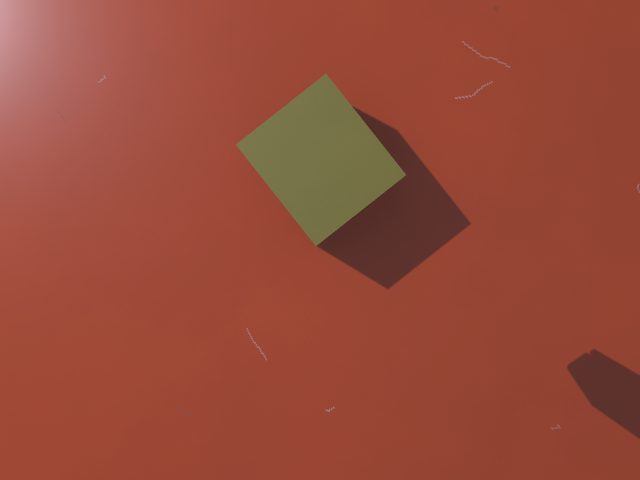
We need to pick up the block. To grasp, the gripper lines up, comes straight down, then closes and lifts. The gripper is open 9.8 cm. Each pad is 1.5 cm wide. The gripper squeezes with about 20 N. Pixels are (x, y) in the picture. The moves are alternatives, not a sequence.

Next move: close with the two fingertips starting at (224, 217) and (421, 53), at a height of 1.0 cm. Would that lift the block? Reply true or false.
true

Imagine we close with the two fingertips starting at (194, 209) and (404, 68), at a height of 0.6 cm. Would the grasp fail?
No.

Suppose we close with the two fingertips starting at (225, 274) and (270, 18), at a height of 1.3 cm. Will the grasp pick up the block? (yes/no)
no

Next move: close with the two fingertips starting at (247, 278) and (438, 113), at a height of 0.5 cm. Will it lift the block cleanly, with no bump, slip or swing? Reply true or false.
true

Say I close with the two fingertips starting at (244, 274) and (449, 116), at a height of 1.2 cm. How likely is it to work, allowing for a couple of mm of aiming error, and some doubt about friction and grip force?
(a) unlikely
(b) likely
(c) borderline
b

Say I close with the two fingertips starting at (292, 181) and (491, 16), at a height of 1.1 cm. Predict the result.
A finger hits the block on the way in.
